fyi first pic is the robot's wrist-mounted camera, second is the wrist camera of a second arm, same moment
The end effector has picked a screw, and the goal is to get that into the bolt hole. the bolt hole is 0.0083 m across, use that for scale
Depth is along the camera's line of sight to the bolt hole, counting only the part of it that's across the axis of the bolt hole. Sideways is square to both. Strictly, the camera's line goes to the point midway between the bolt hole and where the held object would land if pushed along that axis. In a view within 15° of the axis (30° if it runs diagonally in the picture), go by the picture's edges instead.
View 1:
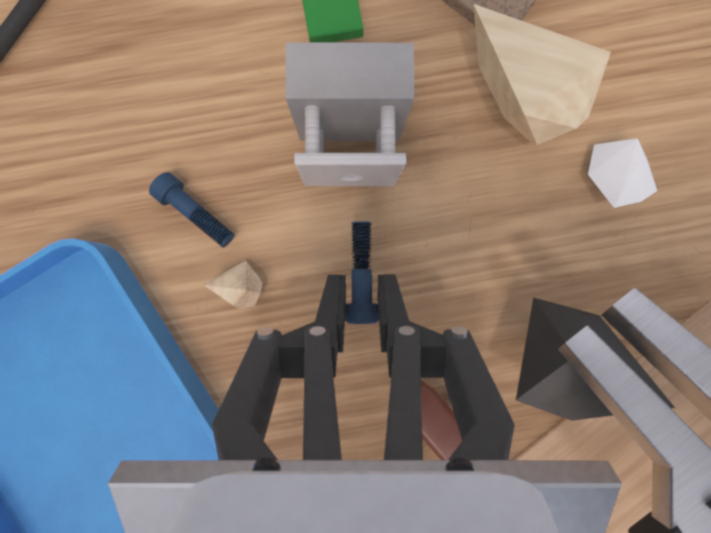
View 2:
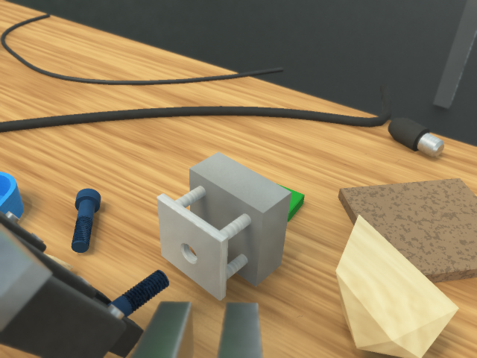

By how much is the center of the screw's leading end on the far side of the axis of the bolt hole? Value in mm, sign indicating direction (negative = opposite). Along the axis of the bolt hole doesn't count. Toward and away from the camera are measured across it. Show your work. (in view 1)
View 1: tip at (361, 222), bolt hole at (351, 177)
View 2: tip at (163, 277), bolt hole at (188, 253)
Let g be the gap along the axis, d the offset away from view 1's camera, and s the offset to the right in view 1
s ≈ 3.8 mm
In view 1 it looks 16.3 mm out along the axis: 0.97 g + 0.23 d = 16.3
In view 2 it looks 1.9 mm across the axis (down is positive): 0.59 d + 0.8 s = 1.9
Solving: g = 17.3 mm, d = -1.9 mm
So: -1.9

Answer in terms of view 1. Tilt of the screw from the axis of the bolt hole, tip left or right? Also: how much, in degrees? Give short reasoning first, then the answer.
Tip at (361, 222)
30 mm back along its center line: (361, 302)
If it were straight, that would be at (361, 302)
The difference has a component of 0.0 px left
At about 2.7 px/mm, that's 0.0 / 2.7 = 0.0 mm
Its back end leans asin(0.0 / 30) = 0° that way
So: 0°
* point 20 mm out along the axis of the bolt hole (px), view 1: (351, 230)
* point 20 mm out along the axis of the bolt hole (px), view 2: (151, 280)
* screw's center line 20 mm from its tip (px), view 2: (121, 308)
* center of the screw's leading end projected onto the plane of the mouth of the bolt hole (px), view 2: (194, 254)
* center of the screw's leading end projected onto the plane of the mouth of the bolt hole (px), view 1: (361, 176)
